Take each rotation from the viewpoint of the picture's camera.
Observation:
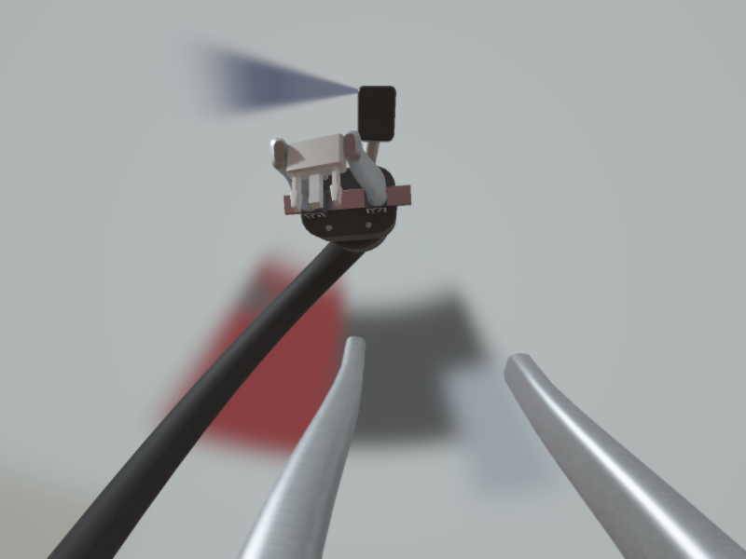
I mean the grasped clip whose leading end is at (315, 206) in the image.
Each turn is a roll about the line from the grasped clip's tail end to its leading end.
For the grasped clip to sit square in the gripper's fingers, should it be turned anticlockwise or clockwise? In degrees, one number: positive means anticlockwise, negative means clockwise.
-6.4
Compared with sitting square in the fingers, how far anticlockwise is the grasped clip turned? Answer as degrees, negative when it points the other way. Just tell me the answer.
6.4
